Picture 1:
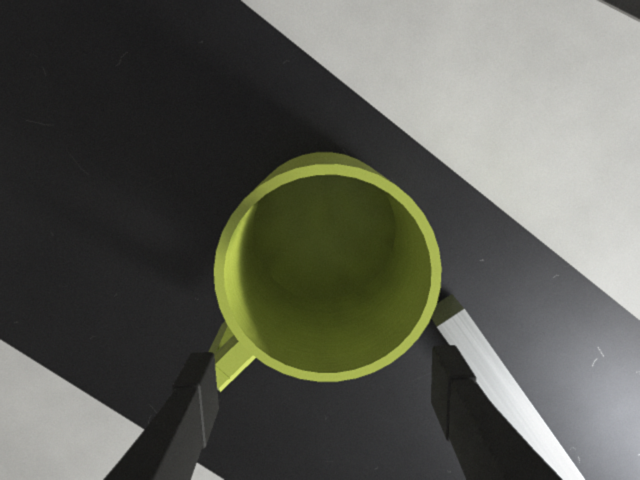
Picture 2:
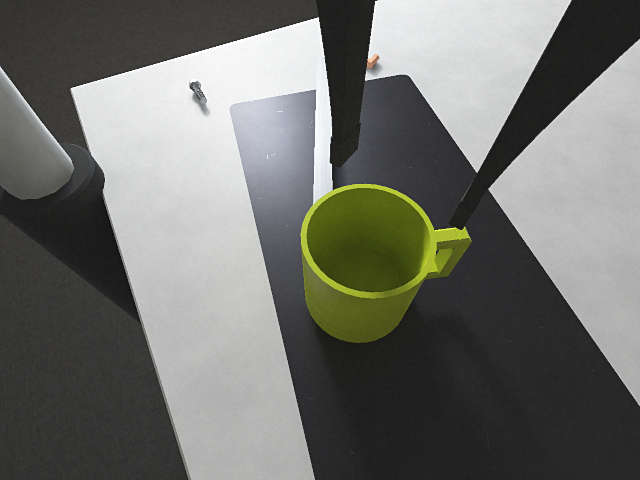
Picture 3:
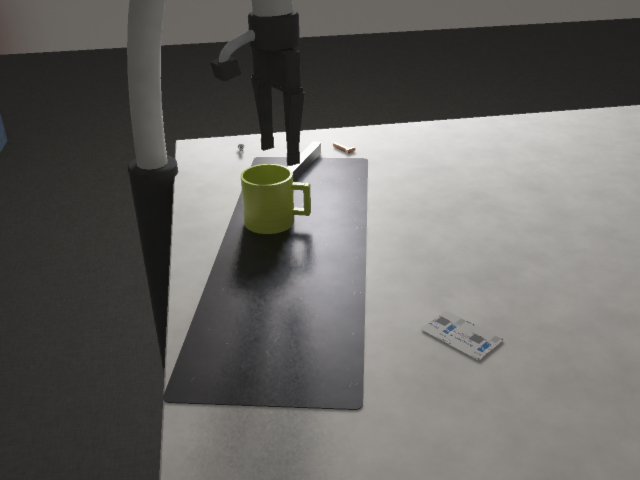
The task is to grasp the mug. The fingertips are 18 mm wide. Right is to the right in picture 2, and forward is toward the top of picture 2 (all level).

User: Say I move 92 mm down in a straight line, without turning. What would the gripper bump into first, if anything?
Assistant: The mug
